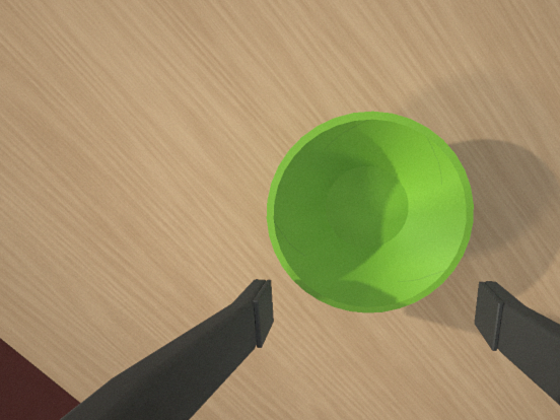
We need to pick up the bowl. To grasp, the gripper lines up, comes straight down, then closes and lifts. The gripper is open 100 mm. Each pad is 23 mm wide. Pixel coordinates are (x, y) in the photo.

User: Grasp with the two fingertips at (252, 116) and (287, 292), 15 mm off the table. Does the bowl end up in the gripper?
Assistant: No
